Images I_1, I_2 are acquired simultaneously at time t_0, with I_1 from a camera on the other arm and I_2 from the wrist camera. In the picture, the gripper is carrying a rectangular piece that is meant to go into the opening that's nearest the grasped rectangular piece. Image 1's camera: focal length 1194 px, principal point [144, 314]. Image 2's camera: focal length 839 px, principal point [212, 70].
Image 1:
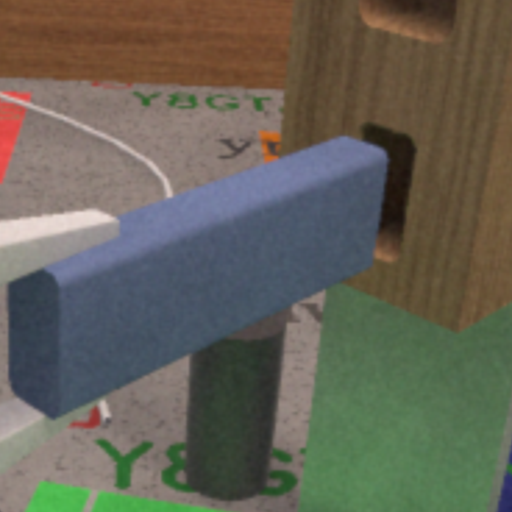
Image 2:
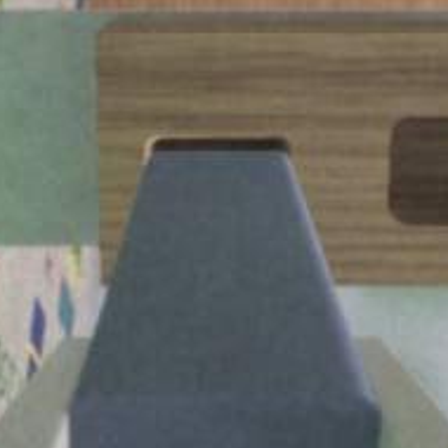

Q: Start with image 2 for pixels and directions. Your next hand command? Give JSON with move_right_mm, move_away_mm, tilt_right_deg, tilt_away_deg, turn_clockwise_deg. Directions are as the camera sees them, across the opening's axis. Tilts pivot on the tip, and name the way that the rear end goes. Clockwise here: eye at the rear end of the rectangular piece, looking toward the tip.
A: {"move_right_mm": 0.0, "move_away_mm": -0.1, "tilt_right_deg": 0, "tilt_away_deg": 0, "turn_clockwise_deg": 0}
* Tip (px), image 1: [354, 203]
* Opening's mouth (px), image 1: [379, 193]
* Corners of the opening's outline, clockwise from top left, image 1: [361, 123], [414, 140], [395, 261], [346, 241]
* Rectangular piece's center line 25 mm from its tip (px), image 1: [281, 234]
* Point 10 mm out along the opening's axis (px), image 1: [352, 204]
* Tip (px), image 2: [218, 184]
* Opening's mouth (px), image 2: [218, 171]
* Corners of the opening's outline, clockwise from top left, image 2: [149, 139], [287, 139], [286, 204], [149, 204]
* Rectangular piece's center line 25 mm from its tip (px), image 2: [219, 226]
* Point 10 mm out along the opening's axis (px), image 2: [218, 185]
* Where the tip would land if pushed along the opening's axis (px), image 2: [218, 172]
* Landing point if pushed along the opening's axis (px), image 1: [379, 193]
